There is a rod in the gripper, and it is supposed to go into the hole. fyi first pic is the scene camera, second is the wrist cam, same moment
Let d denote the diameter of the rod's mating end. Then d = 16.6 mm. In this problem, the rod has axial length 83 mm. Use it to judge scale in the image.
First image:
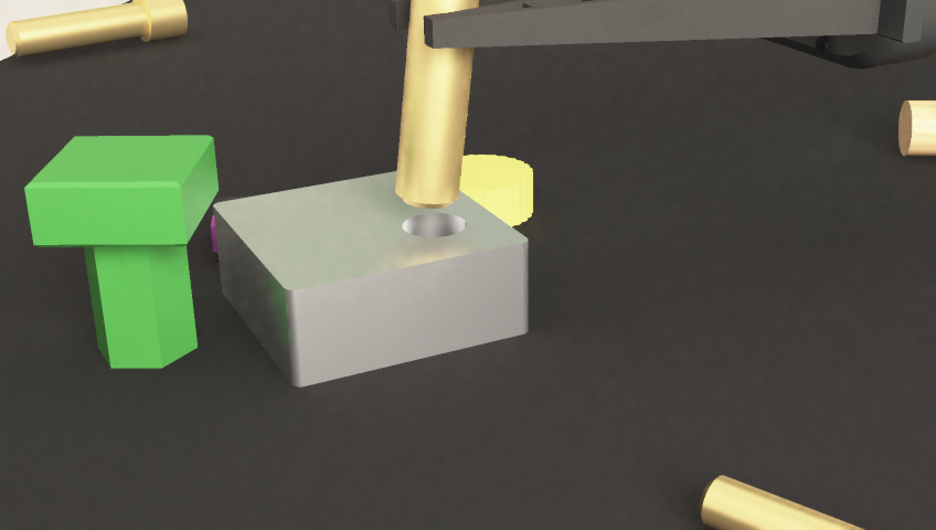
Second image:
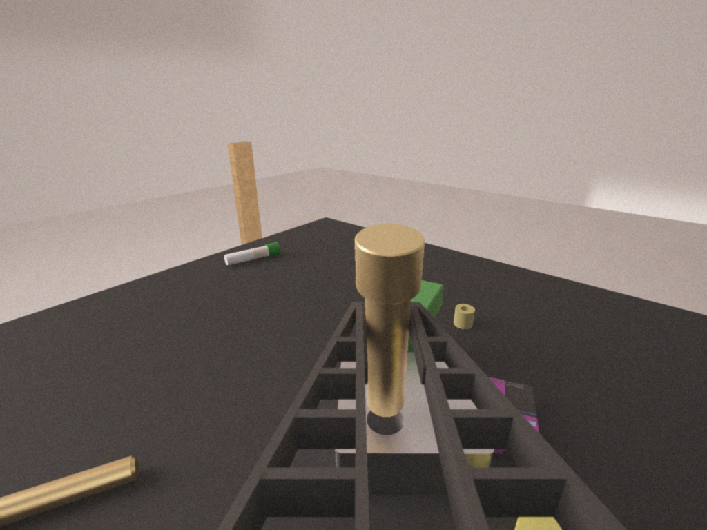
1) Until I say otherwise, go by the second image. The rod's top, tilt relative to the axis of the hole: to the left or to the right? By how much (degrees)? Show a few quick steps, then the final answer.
Leading end at (385, 403)
50 mm back along its center line: (387, 316)
If it were straight, that would be at (389, 307)
The difference has a component of 1.4 px to the left
At about 2.62 px/mm, that's 1.4 / 2.62 = 0.5 mm
Its top leans asin(0.5 / 50) = 1° that way, so its leading end points to the right
Final answer: 1° left
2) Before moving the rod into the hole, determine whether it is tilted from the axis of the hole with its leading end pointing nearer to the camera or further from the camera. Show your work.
If it were straight, the rod would be seen about 45° from end-on
It's seen about 38° from end-on
Its top leans 45 - 38 = 7° nearer to the camera, so its leading end points further from the camera
Final answer: Further
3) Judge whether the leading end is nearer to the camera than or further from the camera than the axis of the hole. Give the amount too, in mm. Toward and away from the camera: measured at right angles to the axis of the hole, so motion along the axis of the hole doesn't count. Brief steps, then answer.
The second image: leading end at (385, 403), hole at (385, 419)
The first image: leading end at (426, 200), hole at (434, 224)
Let g be the gap along the axis, d the offset away from the second image's camera, and s the offset to the right in the second image
s ≈ -0.3 mm
In the second image it looks 6.5 mm out along the axis: 0.68 g + 0.73 d = 6.5
In the first image it looks 6.4 mm out along the axis: 0.93 g - 0.12 d + 0.35 s = 6.4
Solving: g = 7.3 mm, d = 2.1 mm
Final answer: 2.1 mm further
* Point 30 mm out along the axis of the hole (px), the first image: (431, 114)
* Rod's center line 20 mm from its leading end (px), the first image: (433, 126)
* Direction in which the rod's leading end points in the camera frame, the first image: [-0.10, 0.92, 0.37]
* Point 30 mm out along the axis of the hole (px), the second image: (387, 366)
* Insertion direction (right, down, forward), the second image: [0.00, 0.91, 0.41]
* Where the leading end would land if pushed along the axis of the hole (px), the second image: (384, 415)
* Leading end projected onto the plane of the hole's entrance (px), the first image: (427, 226)
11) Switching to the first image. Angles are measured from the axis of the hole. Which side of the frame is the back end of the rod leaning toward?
Right
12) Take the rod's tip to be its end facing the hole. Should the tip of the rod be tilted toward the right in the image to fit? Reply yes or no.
yes
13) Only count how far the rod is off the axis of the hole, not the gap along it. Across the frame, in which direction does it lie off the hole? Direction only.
left
